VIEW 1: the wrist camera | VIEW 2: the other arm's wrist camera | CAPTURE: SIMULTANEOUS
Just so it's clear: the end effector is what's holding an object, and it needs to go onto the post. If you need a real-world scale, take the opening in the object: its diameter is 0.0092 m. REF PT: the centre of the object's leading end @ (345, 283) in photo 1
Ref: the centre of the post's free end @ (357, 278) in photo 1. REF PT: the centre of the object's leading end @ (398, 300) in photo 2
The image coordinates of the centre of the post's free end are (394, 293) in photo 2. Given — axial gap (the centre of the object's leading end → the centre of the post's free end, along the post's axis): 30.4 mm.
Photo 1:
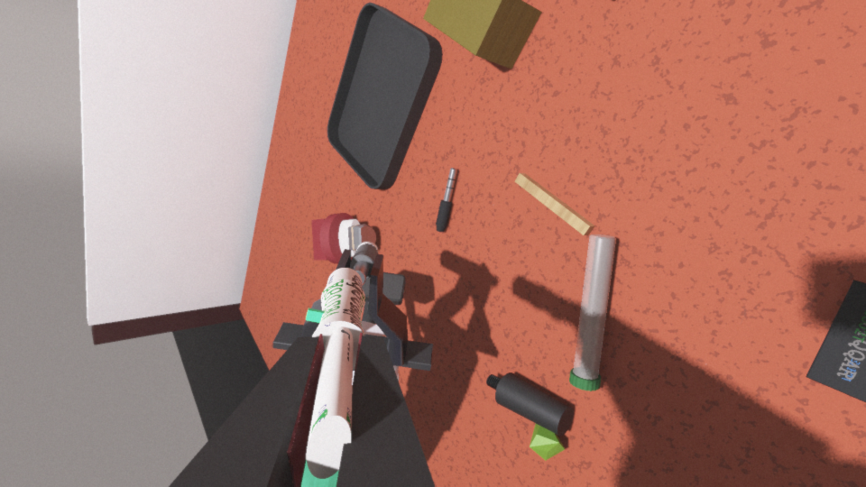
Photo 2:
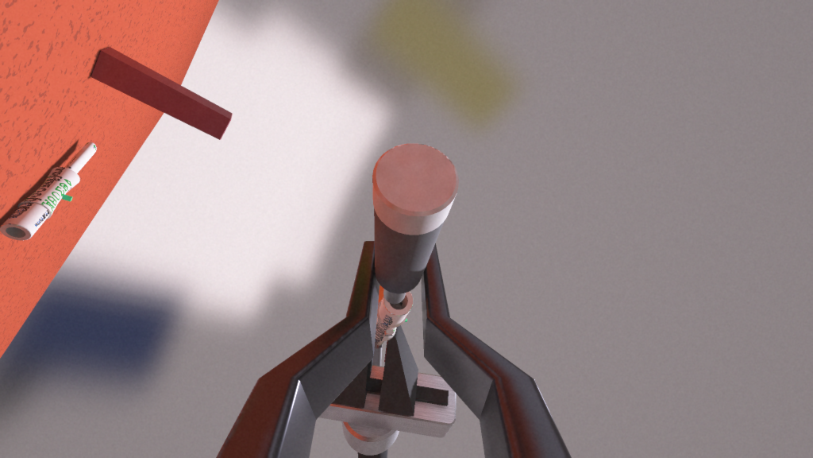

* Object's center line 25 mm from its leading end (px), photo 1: (343, 302)
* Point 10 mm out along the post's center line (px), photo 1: (355, 283)
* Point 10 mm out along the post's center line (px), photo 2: (393, 299)
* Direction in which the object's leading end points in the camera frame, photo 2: [0.17, -0.46, -0.87]
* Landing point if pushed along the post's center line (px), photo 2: (402, 282)
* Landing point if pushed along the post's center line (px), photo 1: (352, 269)
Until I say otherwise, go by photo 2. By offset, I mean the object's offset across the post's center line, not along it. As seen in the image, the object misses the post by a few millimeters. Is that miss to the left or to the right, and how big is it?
To the right, 2 mm
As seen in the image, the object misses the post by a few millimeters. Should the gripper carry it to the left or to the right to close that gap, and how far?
To the left, 2 mm
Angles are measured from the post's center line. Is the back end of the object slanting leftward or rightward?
It slants leftward.
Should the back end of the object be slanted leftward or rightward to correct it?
It should be slanted rightward.
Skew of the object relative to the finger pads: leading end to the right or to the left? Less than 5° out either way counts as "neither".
Right
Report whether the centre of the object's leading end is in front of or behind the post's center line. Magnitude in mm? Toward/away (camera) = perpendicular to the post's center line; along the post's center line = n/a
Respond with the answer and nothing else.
Behind, 5 mm
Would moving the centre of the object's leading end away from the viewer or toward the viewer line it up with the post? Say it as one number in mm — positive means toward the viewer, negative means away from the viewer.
+5
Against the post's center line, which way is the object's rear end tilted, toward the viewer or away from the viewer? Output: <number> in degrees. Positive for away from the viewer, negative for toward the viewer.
-3
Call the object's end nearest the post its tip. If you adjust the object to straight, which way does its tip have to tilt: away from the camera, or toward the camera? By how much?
Toward the camera, 3 degrees
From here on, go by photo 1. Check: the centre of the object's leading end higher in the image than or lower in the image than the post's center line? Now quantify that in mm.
Higher, 5 mm
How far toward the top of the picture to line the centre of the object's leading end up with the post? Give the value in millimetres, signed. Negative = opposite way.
-5
